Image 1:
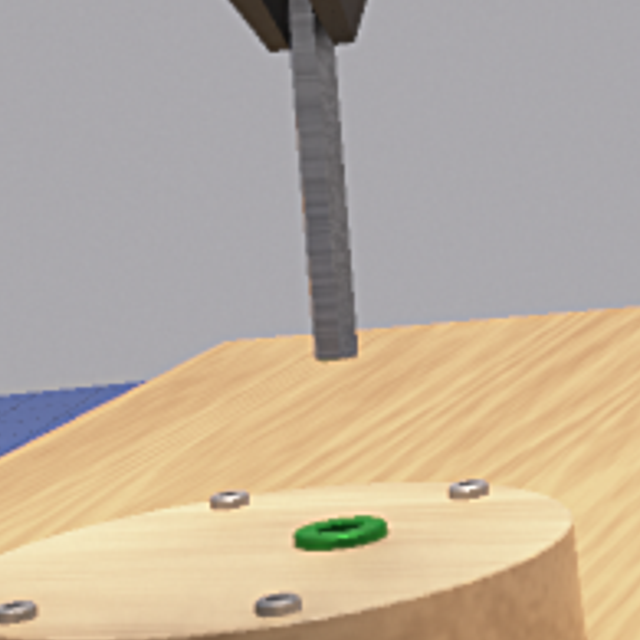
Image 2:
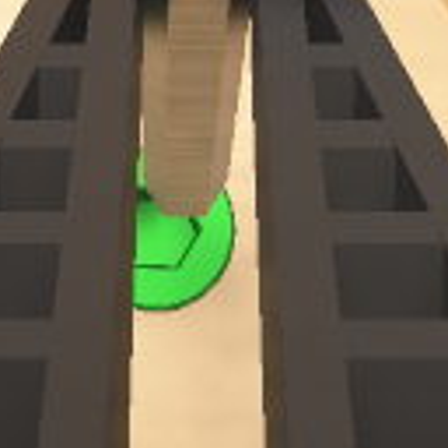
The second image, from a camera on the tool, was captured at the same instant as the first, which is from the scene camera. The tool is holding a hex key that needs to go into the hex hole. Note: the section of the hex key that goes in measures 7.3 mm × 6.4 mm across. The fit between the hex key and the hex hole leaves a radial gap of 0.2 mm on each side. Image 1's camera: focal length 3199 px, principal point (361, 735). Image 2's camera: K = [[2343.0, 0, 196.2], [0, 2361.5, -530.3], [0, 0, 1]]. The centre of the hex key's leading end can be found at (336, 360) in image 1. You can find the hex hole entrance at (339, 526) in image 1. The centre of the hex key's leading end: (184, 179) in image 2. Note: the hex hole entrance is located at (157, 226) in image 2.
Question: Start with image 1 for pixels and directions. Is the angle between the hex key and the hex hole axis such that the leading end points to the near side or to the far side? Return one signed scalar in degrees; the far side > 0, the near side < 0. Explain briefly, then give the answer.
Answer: If it were straight, the hex key would be seen about 81° from end-on
It's seen about 86° from end-on
Its top leans 86 - 81 = 5° to the far side, so its leading end points to the near side
Answer: -5

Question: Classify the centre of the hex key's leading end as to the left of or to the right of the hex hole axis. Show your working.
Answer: Leading end at (336, 360), hex hole at (339, 526)
Gap along the axis ≈ 25.7 mm
Pushed straight in, it lands at (358, 523)
Its miss has a component of 19.1 px right
Scale that way ≈ 6.46 px/mm
Offset = 19.1 / 6.46 = 3.0 mm
Answer: Right

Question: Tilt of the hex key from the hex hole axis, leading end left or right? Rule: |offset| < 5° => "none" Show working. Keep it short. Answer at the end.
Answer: Leading end at (336, 360)
50 mm back along its center line: (310, 26)
If it were straight, that would be at (292, 28)
The difference has a component of 18.7 px right
At about 6.7 px/mm, that's 18.7 / 6.7 = 2.8 mm
Its top leans asin(2.8 / 50) = 3° that way, so its leading end points left
Answer: none
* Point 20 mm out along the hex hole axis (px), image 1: (322, 399)
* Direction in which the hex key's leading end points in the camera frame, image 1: [0.08, 0.98, 0.18]
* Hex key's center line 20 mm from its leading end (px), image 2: (188, 119)
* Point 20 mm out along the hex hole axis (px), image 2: (153, 201)
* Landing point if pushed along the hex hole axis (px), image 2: (186, 214)

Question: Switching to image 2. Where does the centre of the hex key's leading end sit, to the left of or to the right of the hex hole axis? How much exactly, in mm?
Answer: 2.7 mm right

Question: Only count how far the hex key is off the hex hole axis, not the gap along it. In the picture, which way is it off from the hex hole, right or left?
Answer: right

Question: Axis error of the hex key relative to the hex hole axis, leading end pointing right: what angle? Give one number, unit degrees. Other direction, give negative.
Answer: -1

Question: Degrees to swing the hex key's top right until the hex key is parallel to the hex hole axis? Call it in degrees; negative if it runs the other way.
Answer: -1
